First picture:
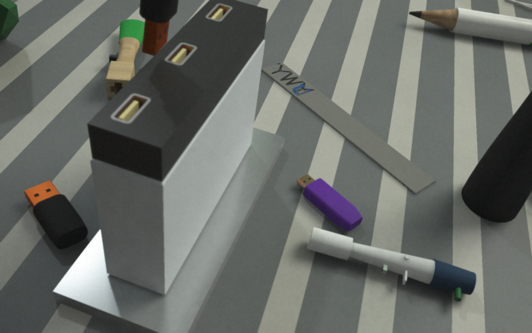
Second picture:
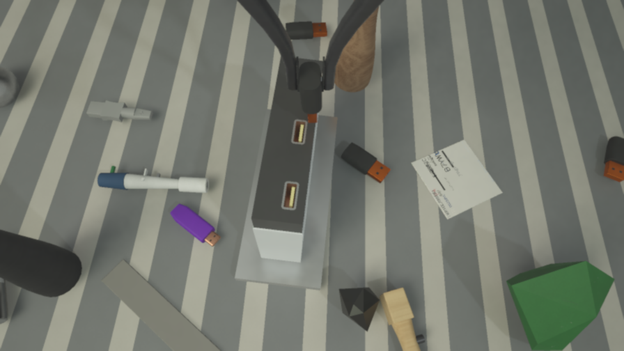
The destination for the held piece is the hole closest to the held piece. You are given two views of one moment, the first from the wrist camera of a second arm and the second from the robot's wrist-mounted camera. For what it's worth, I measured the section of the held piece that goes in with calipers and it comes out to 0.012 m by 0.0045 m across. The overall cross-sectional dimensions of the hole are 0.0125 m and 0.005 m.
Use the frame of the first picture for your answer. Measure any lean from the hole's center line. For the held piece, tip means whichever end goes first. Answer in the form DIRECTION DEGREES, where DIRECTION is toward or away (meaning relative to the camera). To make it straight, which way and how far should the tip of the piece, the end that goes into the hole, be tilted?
away 5

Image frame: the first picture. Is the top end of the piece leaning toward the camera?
No

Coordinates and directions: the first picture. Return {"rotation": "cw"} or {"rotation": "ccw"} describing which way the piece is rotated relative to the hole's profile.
{"rotation": "ccw"}

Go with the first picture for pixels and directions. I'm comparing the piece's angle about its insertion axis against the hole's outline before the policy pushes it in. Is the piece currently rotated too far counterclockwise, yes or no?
Yes.

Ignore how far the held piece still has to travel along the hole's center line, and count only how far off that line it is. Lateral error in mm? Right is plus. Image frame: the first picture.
-9.1 mm

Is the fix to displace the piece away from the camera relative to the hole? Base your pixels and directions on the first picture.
Yes

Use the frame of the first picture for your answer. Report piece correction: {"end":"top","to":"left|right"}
{"end":"top","to":"left"}

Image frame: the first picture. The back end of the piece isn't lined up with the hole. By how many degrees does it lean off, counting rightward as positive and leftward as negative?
+7°
